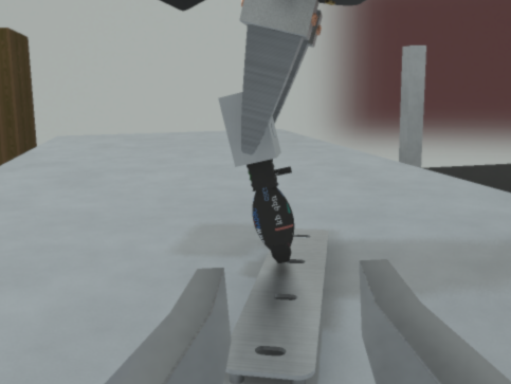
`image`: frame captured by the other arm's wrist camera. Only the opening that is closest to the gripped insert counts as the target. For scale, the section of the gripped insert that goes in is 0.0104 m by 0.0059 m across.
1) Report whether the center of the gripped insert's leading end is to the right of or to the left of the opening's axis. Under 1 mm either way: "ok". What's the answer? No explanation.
left

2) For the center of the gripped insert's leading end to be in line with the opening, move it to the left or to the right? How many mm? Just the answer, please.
right, 5.9 mm

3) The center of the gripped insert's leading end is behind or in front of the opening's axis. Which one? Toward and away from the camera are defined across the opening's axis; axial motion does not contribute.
in front

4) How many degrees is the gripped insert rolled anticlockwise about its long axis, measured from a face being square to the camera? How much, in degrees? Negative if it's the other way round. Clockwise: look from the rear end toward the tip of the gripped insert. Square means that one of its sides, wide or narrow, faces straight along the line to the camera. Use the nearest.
-11

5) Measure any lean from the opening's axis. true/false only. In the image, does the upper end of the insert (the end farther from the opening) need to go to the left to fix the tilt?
false

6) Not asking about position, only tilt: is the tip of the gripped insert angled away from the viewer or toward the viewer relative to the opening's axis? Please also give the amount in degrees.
toward, 1°
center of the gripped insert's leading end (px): [283, 261]
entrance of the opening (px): [294, 261]
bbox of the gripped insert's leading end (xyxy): [277, 260, 289, 263]
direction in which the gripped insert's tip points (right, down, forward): [0.24, 0.96, 0.11]
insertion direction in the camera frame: [0.02, 0.99, 0.16]
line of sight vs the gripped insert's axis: 73°
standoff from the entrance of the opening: 0.9 mm
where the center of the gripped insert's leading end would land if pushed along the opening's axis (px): [283, 263]
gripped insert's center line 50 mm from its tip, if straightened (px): [283, 165]
